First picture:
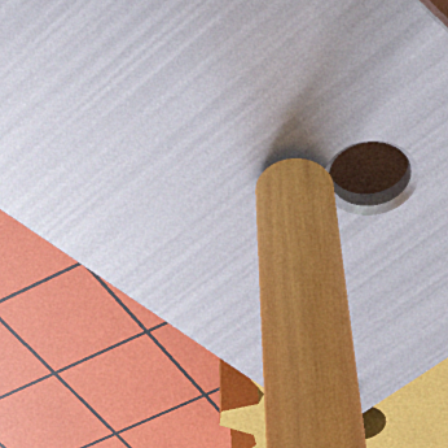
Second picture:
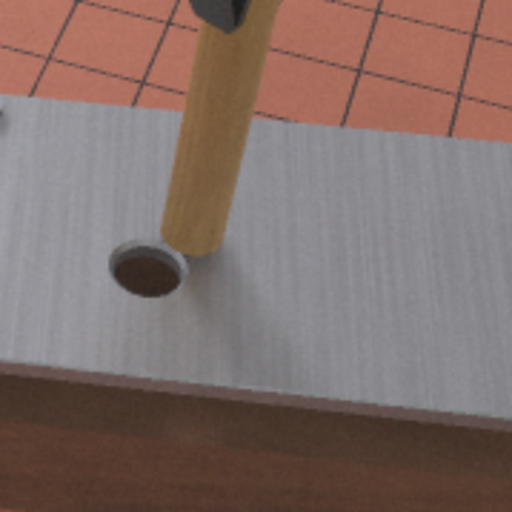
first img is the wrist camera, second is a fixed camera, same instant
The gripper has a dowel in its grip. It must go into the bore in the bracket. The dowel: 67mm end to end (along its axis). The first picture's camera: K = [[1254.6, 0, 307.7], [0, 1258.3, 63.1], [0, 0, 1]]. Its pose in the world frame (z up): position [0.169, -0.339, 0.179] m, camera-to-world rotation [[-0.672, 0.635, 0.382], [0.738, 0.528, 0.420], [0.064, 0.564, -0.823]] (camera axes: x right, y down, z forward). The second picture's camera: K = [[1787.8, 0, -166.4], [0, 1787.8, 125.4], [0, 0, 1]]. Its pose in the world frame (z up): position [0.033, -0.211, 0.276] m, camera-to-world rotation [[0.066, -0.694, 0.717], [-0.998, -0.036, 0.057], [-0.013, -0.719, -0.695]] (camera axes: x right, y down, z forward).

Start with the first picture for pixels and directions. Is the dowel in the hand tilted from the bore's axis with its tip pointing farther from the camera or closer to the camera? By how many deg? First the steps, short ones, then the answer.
If it were straight, the dowel would be seen about 40° from end-on
It's seen about 39° from end-on
Its rear end leans 40 - 39 = 1° closer to the camera, so its tip points farther from the camera
Final answer: Farther, 1 degree

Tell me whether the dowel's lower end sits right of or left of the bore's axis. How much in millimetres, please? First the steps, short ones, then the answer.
Tip at [294, 189], bore at [370, 178]
Gap along the axis ≈ 1.4 mm
Pushed straight in, it lands at [293, 183]
Its miss has a component of 76.9 px left
Scale that way ≈ 7.02 px/mm
Offset = 76.9 / 7.02 = 11.0 mm
Final answer: Left, 11.0 mm

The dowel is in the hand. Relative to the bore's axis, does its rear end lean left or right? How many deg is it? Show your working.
Tip at [294, 189]
30 mm back along its center line: [307, 345]
If it were straight, that would be at [308, 349]
The difference has a component of 0.0 px right
At about 8.23 px/mm, that's 0.0 / 8.23 = 0.0 mm
Its rear end leans asin(0.0 / 30) = 0° that way
Final answer: 0 degrees

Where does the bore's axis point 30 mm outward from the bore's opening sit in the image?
[396, 335]

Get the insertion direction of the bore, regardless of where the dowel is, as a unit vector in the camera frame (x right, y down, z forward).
[-0.06, -0.56, 0.82]

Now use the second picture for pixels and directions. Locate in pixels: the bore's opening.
[148, 267]

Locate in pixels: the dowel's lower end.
[192, 232]

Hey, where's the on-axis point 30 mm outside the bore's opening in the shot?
[168, 145]

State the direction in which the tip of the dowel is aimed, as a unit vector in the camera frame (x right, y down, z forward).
[0.00, 0.71, 0.71]

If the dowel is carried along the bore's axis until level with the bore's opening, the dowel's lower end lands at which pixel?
[191, 237]
